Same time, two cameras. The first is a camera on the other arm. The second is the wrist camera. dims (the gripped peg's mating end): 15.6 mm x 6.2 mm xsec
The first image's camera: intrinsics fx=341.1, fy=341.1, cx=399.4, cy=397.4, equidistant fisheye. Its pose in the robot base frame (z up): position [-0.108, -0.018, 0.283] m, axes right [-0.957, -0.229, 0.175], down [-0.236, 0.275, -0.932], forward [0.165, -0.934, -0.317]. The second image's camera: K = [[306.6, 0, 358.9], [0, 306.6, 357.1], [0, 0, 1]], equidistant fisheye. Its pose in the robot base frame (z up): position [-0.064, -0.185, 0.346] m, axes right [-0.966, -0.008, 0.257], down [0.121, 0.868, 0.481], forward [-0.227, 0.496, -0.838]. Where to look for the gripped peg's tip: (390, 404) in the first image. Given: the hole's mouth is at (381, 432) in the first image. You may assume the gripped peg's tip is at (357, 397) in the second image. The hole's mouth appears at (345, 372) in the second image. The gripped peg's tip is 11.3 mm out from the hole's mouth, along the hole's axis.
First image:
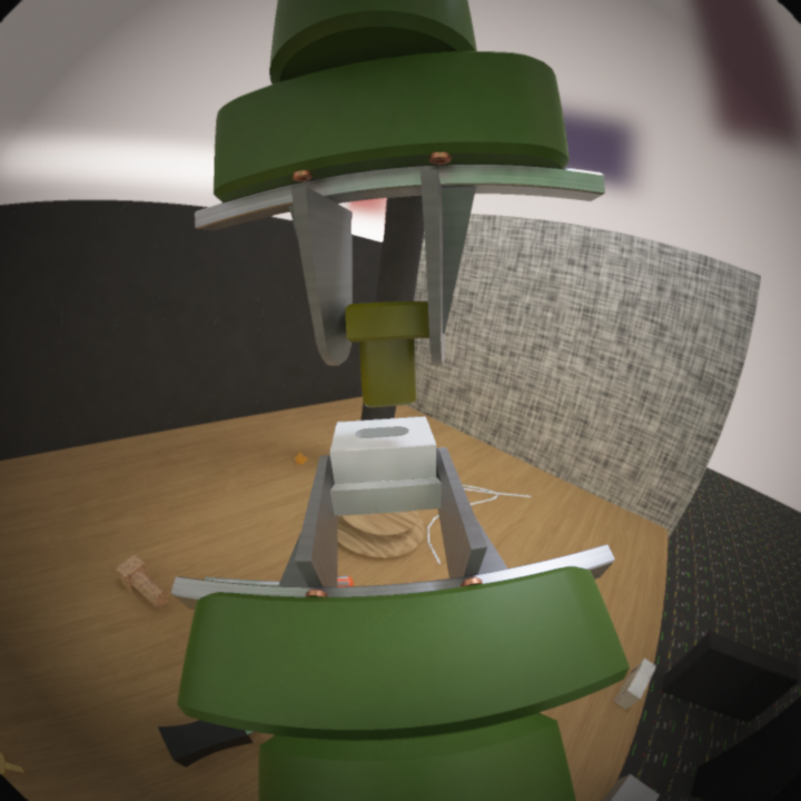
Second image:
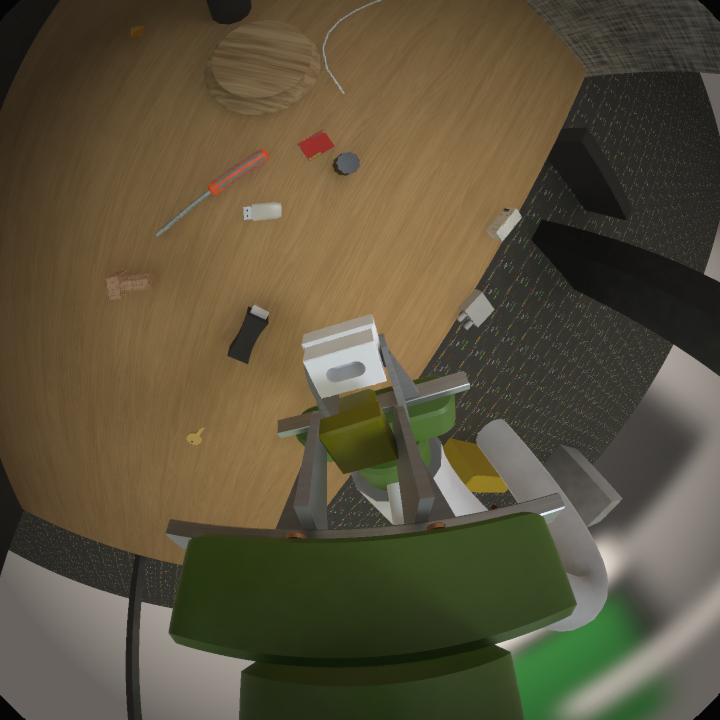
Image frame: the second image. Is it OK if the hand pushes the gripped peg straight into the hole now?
Not yet. Tilt the gripped peg's tail end 3 degrees further from the camera, pivoting on its leading end. Roll it 4 degrees clockwise, as seen from its tail end. Move the gripped peg 4.3 mm to the left and 4.8 mm nearer to the camera. Then push it straight in.

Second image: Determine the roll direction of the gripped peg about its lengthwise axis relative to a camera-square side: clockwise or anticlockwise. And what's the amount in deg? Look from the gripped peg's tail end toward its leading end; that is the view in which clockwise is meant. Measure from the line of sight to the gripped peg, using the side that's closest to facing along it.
anticlockwise, 19 degrees

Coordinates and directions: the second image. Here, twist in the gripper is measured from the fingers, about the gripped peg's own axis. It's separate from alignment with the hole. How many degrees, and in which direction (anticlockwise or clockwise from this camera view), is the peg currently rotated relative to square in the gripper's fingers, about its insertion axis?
18°, anticlockwise

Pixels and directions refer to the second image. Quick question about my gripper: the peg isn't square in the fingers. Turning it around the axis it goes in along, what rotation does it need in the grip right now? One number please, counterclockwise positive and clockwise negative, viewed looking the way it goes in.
-18°
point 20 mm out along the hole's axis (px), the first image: (378, 370)
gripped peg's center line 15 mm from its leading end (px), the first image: (387, 352)
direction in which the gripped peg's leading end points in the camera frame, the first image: [0.04, 0.96, 0.28]
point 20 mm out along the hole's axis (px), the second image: (346, 403)
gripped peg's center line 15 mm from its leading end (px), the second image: (358, 421)
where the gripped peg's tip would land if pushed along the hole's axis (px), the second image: (356, 380)
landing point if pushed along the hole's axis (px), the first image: (391, 439)
